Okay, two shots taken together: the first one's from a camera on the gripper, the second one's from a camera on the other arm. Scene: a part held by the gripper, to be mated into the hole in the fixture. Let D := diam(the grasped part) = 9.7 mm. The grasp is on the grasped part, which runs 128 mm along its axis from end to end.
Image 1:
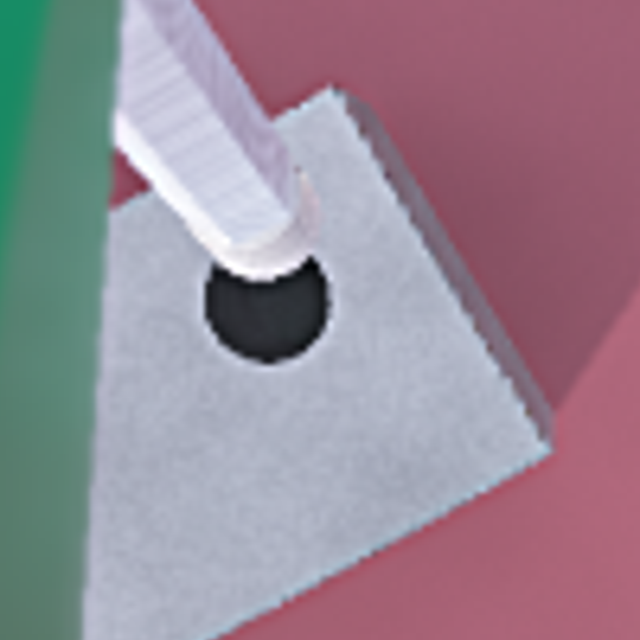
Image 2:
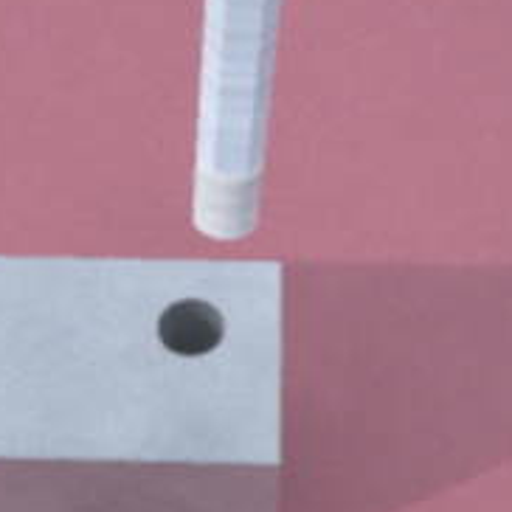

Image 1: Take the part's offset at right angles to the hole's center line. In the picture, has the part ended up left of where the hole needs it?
No
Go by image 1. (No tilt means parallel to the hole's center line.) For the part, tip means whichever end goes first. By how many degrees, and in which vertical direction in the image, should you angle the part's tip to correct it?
13° up
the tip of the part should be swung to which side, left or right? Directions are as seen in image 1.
left
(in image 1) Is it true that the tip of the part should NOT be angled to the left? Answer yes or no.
no
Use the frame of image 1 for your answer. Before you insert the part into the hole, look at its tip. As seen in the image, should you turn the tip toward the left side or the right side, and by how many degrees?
The left side, 3 degrees
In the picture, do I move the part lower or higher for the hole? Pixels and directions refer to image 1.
Move it lower in the picture.
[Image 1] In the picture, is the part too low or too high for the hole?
It's too high in the picture.
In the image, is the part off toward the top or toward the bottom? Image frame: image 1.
Top
